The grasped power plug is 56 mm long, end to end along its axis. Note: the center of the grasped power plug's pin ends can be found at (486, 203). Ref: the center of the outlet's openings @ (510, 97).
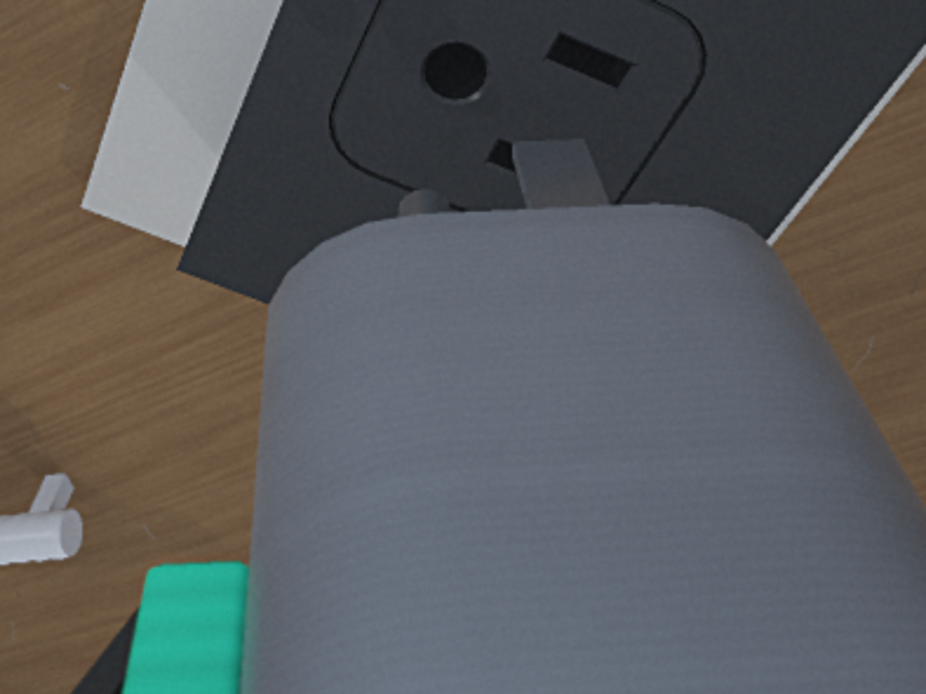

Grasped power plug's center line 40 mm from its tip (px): (582, 632)
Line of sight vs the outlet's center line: 28°
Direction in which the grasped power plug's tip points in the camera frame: [-0.04, -0.56, 0.83]
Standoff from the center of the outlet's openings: 9 mm
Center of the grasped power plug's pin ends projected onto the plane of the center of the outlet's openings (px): (485, 154)

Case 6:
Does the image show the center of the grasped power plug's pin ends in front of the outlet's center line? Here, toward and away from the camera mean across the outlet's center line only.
No

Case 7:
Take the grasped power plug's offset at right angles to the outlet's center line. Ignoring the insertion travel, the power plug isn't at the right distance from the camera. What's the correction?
Bring it closer to the camera.

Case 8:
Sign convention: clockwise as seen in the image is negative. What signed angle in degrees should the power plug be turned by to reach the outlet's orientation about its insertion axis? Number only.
-24

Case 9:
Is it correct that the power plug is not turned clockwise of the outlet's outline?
Yes

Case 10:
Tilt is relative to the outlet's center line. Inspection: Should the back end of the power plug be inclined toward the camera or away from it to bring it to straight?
The back end should be inclined 5° toward the camera.

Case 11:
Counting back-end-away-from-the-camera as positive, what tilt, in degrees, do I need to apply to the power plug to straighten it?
-5 degrees
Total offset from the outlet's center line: 7 mm
